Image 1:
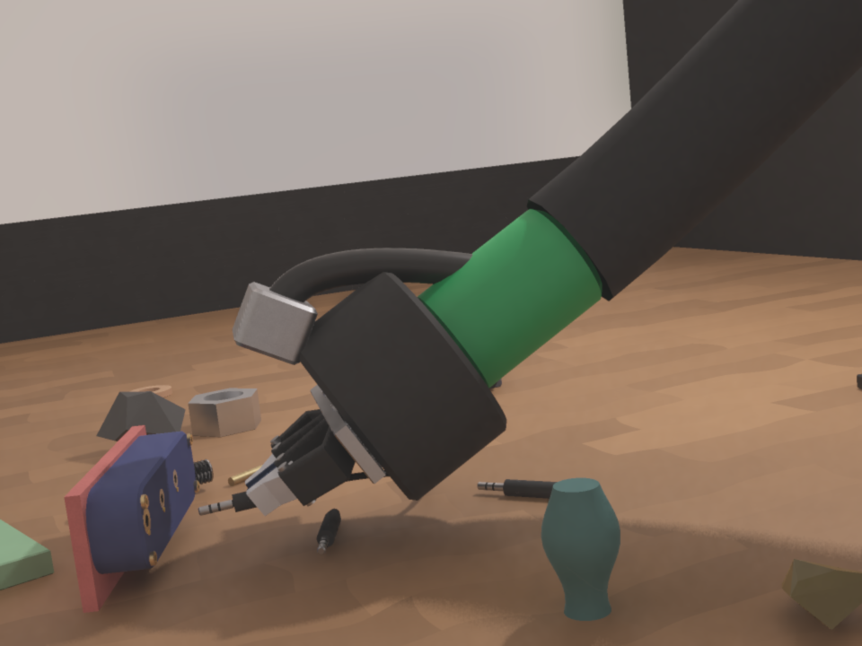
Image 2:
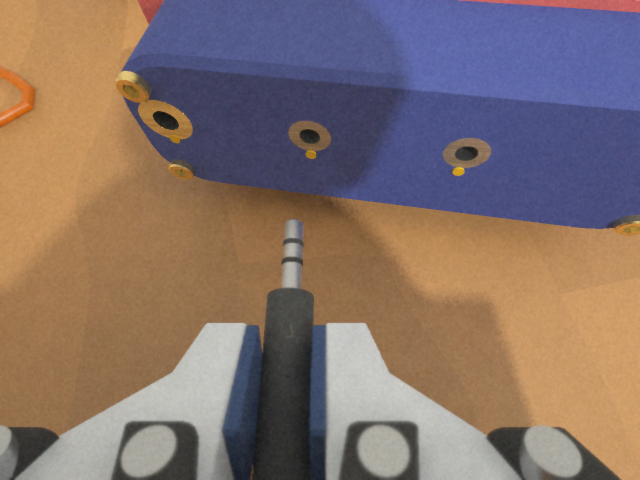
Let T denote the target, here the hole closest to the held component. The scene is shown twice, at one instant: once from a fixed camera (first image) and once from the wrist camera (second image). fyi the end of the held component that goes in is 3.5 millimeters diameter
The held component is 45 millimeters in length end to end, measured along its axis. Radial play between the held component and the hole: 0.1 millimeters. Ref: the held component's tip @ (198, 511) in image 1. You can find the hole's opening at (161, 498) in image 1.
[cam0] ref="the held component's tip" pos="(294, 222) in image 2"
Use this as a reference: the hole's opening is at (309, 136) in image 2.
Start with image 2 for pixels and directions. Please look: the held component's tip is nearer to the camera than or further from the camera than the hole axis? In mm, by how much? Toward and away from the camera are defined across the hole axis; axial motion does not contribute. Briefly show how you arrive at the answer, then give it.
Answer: Image 2: tip at (294, 222), hole at (309, 136)
Image 1: tip at (198, 511), hole at (161, 498)
Let g be the gap along the axis, d the offset away from image 2's camera, and s the offset to the right in image 2
s ≈ 0.9 mm
In image 2 it looks 15.0 mm out along the axis: 0.76 g + 0.65 d - 0.01 s = 15.0
In image 1 it looks 6.9 mm across the axis (down is positive): 1.0 d - 0.07 s = 6.9
Solving: g = 13.8 mm, d = 7.0 mm
Answer: further, 7.0 mm
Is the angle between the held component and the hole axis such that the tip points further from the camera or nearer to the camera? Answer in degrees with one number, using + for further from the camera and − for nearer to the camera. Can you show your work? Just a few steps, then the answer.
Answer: If it were straight, the held component would be seen about 62° from end-on
It's seen about 56° from end-on
Its tail end leans 62 - 56 = 6° nearer to the camera, so its tip points further from the camera
Answer: 6
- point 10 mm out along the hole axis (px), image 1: (187, 495)
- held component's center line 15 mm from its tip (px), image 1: (236, 502)
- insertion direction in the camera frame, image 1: [-0.99, 0.11, 0.00]
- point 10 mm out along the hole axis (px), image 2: (298, 182)
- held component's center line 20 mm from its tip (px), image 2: (288, 335)
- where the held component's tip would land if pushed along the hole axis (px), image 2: (308, 161)
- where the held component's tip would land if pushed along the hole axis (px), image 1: (164, 515)
